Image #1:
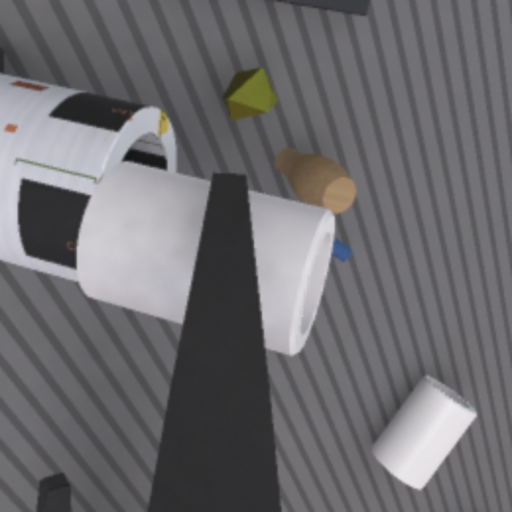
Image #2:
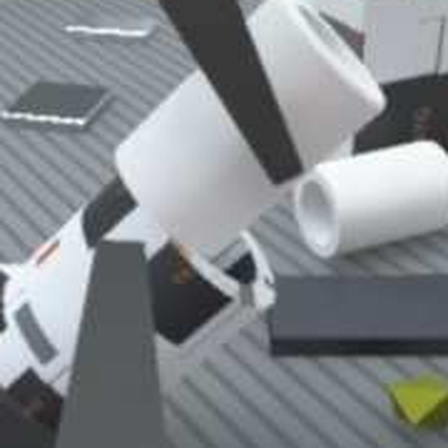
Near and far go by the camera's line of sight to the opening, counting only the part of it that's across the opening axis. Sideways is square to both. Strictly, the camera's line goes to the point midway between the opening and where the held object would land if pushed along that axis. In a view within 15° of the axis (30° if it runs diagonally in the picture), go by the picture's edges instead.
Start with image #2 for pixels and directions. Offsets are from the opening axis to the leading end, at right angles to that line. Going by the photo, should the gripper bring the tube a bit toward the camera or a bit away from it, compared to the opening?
A bit away from the camera, 8.0 mm.
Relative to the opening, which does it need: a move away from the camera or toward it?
away
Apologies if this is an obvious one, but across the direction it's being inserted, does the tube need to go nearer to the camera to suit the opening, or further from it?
further
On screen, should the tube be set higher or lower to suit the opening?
lower
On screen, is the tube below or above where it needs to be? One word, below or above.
above
